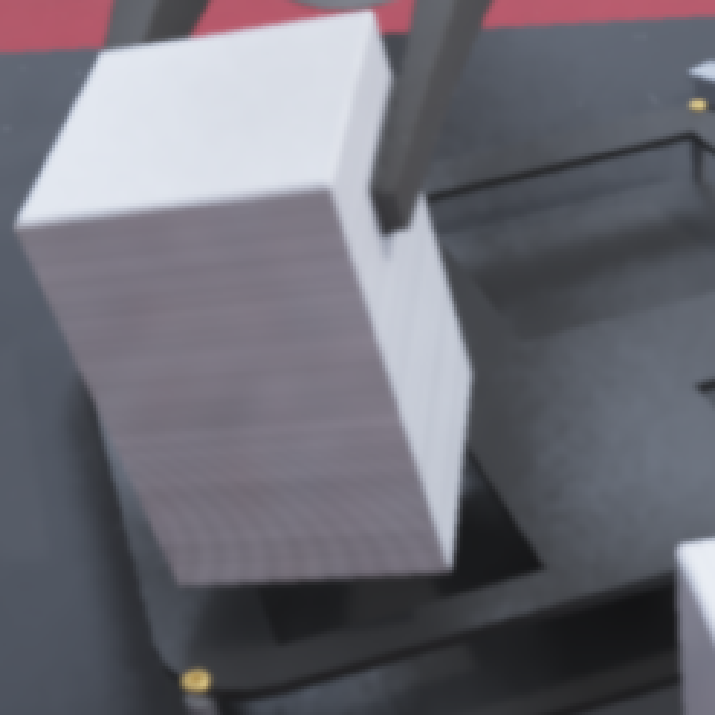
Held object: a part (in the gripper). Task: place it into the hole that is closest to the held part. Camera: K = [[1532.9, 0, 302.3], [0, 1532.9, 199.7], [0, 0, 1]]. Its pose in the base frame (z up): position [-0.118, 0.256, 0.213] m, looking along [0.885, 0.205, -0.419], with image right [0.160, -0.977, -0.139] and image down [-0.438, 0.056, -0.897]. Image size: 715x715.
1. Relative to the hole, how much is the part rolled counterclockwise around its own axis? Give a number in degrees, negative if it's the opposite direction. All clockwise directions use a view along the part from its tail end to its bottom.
-25

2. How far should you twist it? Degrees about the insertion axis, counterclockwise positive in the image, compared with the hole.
+25

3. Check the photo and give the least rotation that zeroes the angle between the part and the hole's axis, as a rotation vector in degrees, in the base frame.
[5, 10, 0]

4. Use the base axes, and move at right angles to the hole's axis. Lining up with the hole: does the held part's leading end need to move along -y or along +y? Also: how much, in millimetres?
-y, 6.4 mm

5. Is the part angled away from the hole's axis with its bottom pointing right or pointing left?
Right

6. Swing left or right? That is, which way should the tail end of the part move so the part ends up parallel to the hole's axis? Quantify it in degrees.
Right, 8 degrees

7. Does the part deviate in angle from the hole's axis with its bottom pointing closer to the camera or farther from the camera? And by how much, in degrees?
Farther, 9 degrees

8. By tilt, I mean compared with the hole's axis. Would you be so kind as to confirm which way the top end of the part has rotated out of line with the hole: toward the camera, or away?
Toward

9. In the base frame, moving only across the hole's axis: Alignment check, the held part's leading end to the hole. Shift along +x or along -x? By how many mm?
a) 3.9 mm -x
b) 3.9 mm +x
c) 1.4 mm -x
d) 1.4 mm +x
d

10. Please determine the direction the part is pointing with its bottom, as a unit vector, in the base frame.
[0.18, -0.10, -0.98]

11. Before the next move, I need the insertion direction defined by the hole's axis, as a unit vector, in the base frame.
[0.00, 0.00, -1.00]
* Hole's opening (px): (374, 526)
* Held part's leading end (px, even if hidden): (332, 477)
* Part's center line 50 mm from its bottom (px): (261, 279)
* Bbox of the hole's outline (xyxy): [221, 426, 547, 646]
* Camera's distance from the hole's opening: 30.9 cm
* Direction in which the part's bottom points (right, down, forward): [0.26, 0.79, 0.55]
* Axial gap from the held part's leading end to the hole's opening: 12.9 mm
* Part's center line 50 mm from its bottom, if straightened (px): (295, 248)
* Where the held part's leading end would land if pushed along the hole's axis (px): (341, 531)
